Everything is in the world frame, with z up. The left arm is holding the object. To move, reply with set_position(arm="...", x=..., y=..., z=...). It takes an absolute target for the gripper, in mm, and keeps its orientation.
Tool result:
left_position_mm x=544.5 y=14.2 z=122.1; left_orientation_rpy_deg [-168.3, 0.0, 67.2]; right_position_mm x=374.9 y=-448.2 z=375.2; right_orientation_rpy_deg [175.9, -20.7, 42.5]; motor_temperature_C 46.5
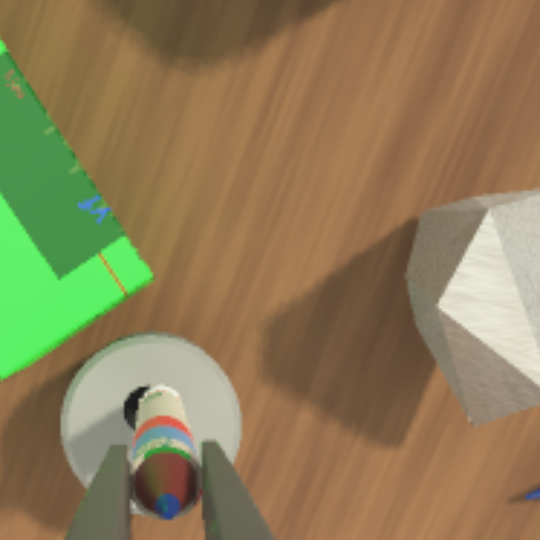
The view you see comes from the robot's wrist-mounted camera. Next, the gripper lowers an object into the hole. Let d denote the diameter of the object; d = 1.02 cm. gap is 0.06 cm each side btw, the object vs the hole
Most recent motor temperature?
46.5 C
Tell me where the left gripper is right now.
x=544.5 y=14.2 z=122.1
